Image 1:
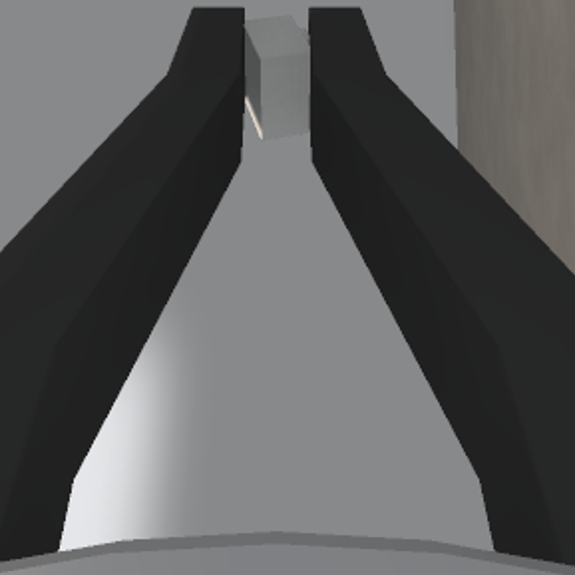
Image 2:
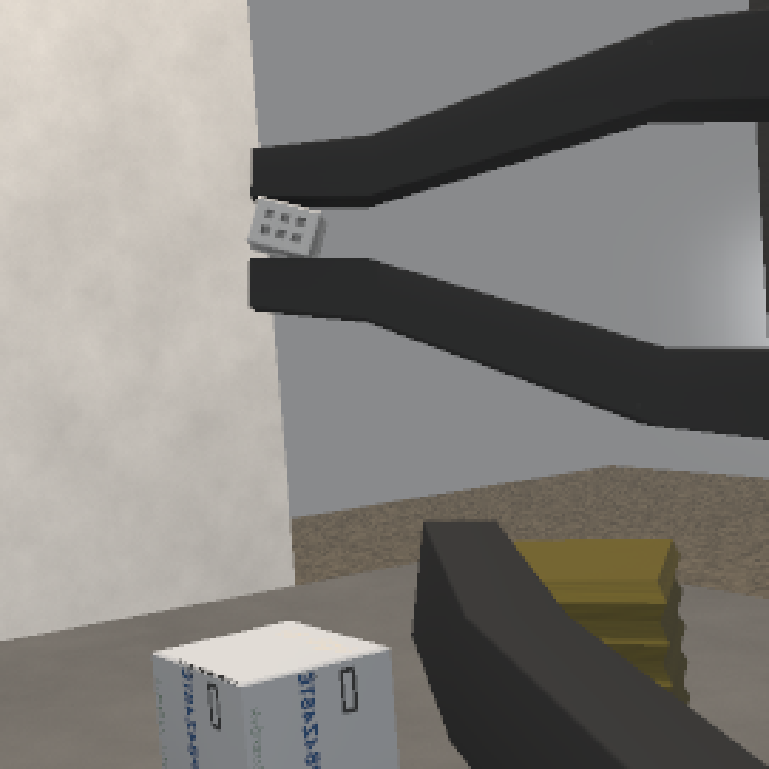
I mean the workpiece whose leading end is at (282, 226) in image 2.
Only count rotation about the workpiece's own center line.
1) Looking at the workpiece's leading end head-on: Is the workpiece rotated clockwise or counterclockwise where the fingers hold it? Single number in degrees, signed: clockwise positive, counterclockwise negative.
15
